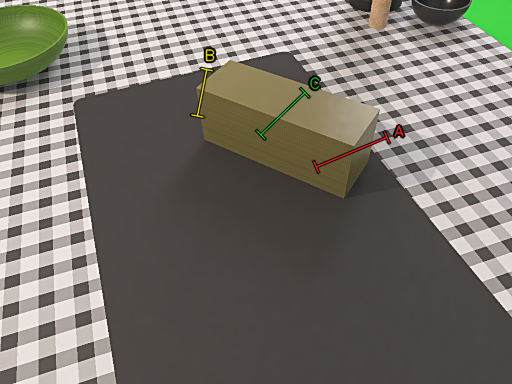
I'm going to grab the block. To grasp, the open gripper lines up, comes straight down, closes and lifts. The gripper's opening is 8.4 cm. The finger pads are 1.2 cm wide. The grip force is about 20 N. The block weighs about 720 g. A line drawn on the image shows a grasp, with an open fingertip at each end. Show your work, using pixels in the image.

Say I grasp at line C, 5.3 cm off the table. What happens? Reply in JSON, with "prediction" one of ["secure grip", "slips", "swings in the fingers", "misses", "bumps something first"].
Open fingertips: [260, 134] and [304, 92]
Way in: clear.
The fingers overlap it by 1.9 cm from their tips.
Width at the pads: 6.2 cm
Once gripped, the pads press on it head-on.
Weight: about 720 g
Center of mass: [284, 125], 0.2 cm horizontally from the middle of where it's gripped
The pads can hold that.
Answer: {"prediction": "secure grip"}
